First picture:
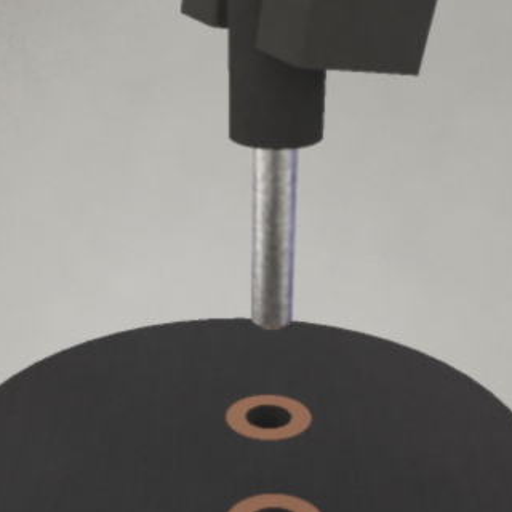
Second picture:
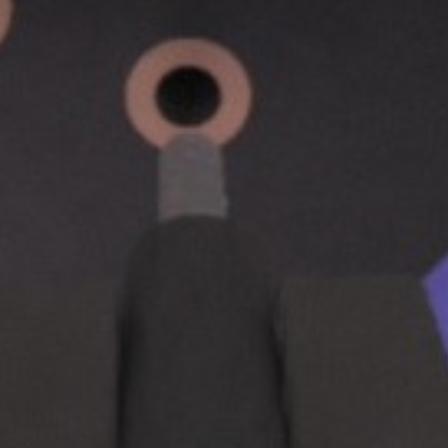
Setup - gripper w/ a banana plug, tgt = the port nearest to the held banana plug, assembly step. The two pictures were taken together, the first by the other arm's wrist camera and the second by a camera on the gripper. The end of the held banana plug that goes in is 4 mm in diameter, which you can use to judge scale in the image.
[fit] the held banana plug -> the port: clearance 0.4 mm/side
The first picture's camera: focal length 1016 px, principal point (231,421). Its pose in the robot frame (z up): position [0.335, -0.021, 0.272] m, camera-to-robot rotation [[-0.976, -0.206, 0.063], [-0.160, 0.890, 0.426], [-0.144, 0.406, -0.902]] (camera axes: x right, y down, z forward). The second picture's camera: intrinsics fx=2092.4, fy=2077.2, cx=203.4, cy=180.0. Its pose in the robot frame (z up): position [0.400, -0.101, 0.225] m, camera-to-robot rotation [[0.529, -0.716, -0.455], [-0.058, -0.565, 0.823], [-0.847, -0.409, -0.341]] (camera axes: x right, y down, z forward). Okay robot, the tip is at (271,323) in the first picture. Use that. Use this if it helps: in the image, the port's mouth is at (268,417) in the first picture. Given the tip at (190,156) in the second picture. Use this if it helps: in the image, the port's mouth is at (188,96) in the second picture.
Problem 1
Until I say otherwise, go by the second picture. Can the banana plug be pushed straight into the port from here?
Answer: Yes. It's lined up and straight, so push it straight in.
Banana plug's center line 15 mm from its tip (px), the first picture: (275,169)
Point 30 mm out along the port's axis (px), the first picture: (275,118)
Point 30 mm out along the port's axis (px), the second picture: (196,288)
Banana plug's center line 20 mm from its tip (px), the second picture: (196,294)
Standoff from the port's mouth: 10.5 mm
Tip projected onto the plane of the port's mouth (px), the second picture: (188,97)
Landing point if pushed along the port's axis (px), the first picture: (269,416)
